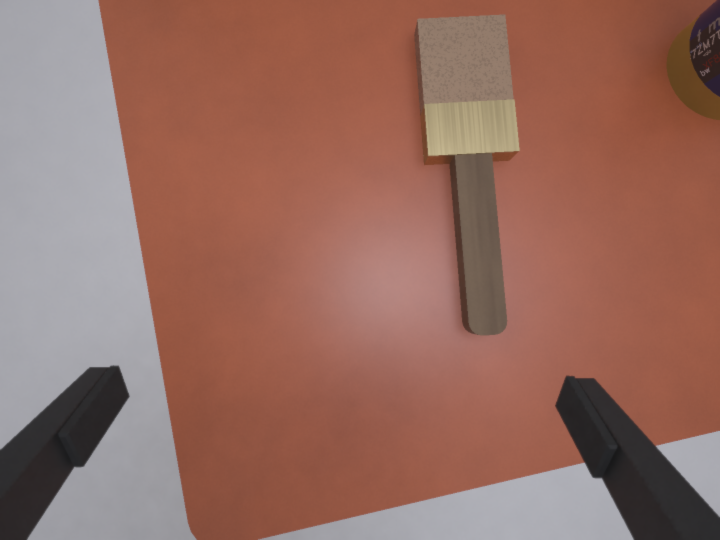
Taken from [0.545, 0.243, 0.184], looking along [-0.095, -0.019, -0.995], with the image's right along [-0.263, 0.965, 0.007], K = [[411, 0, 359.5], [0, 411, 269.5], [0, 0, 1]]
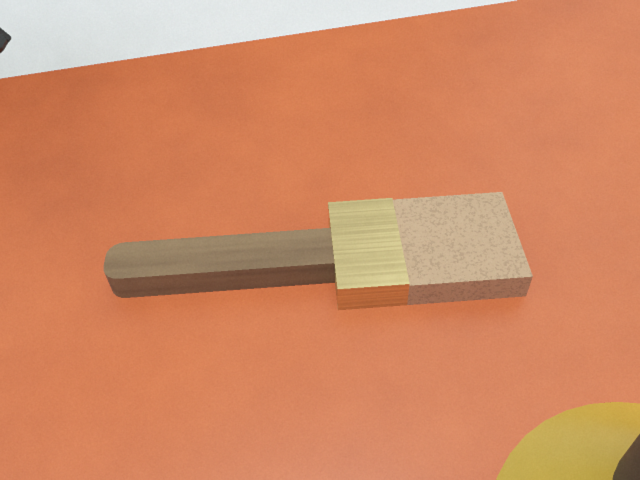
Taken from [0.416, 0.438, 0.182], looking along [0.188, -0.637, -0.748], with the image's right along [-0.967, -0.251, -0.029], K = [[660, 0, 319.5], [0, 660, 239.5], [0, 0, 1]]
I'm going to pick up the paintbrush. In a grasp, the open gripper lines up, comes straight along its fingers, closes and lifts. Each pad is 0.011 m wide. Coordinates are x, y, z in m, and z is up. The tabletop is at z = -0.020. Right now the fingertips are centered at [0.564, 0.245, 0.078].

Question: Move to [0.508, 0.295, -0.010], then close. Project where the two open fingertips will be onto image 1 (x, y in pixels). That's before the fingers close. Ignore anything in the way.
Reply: [367, 260] and [596, 266]

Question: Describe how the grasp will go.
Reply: It's held firmly, and lifts cleanly.

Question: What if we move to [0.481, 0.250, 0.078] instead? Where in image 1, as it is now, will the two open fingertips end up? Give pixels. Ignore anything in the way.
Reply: [241, 79] and [644, 90]

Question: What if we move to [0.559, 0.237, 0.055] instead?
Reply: [149, 346] and [503, 354]

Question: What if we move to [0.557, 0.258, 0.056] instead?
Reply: [214, 357] and [569, 365]

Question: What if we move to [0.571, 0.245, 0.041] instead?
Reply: [180, 380] and [502, 387]

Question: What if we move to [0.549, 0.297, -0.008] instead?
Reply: [349, 347] and [586, 352]

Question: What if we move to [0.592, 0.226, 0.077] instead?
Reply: [16, 470] and [458, 480]

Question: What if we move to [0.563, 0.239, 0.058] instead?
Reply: [146, 360] and [508, 369]
